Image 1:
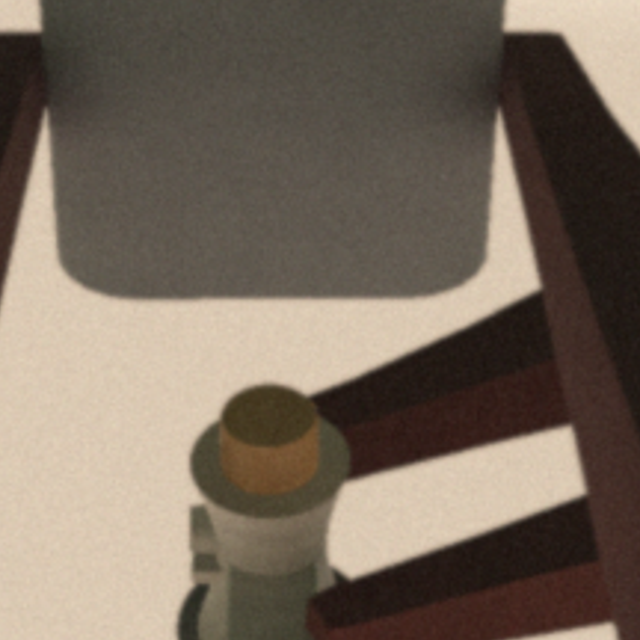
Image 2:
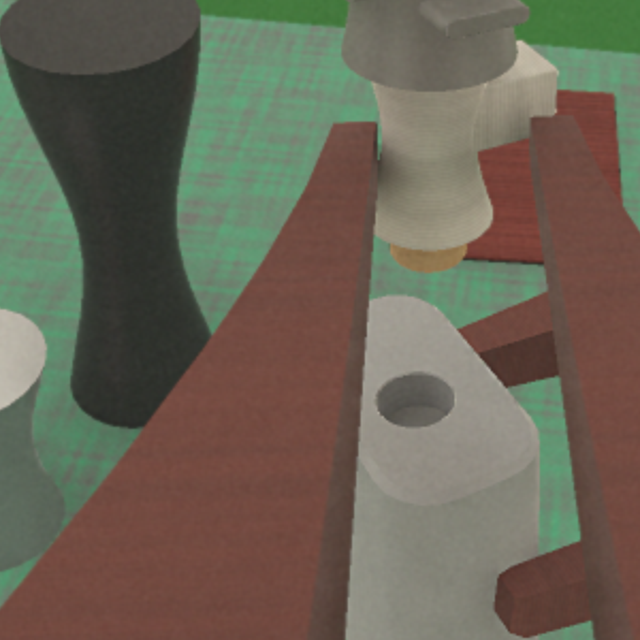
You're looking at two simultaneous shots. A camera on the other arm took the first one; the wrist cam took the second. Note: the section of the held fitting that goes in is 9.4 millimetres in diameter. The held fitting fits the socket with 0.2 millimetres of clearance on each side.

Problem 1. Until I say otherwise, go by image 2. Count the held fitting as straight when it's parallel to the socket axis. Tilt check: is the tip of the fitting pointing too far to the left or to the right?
left
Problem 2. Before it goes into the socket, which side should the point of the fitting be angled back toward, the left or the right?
It should be angled back toward the right.
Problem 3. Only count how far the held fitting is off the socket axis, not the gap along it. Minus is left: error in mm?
2.4 mm
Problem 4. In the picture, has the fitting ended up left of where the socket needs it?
No
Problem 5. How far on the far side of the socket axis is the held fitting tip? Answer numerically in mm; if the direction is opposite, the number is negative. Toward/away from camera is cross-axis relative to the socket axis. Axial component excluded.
+4.6
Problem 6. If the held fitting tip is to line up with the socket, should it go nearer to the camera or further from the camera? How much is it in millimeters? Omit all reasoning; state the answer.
4.6 mm nearer
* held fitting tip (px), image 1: x=268, y=415
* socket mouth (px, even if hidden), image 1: x=302, y=225
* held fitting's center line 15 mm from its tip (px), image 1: x=271, y=532
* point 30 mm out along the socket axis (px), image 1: x=299, y=467
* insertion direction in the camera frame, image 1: [0.00, -0.87, -0.50]
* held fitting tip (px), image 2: x=428, y=250
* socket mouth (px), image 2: x=415, y=398
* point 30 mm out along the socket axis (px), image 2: x=405, y=197
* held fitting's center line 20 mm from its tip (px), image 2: x=429, y=107
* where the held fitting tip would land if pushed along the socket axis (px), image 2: x=433, y=373
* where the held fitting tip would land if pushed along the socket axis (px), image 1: x=268, y=254
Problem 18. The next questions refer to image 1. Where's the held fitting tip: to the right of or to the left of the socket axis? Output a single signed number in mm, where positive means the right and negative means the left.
-3.0
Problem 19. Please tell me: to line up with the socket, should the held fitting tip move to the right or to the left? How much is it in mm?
3.0 mm right
